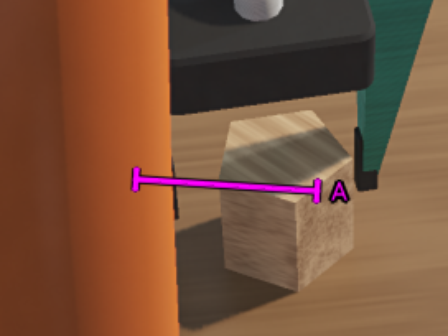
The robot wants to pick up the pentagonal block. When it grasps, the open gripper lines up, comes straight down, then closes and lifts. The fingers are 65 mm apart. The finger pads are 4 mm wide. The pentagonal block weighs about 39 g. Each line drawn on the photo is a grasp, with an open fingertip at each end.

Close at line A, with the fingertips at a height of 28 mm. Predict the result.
A finger hits the pentagonal block on the way in.
